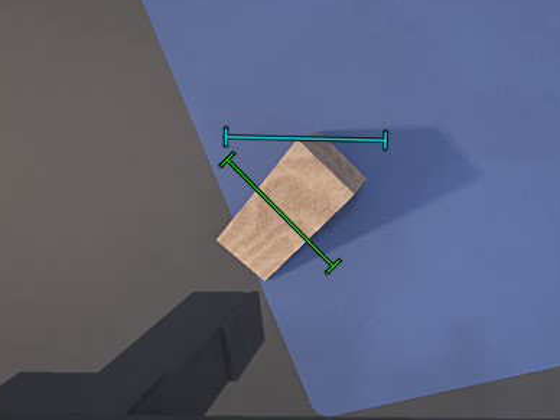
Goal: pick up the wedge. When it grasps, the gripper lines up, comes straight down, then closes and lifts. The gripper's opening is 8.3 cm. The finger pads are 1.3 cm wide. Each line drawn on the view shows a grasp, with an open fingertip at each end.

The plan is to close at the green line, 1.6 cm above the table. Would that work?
Yes
